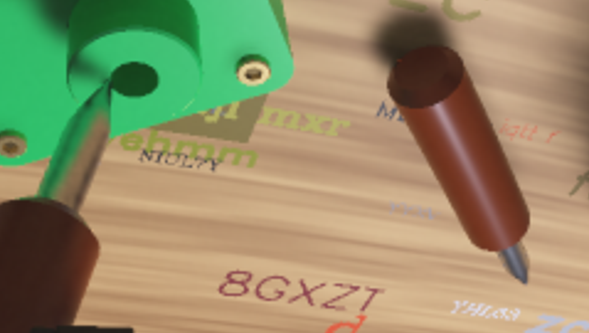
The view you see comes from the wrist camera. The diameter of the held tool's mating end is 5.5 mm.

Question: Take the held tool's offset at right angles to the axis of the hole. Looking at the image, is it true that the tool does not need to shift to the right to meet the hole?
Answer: No
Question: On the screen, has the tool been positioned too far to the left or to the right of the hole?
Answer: It has been positioned too far to the left.
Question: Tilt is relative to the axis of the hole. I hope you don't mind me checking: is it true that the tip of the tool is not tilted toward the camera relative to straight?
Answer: No
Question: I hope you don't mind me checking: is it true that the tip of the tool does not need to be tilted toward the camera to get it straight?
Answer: Yes
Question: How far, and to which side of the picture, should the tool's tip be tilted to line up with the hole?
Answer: 17° to the left
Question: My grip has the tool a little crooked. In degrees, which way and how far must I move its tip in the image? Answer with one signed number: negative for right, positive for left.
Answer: 17°
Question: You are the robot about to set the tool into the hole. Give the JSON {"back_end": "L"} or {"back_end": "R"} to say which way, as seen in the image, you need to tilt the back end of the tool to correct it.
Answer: {"back_end": "R"}
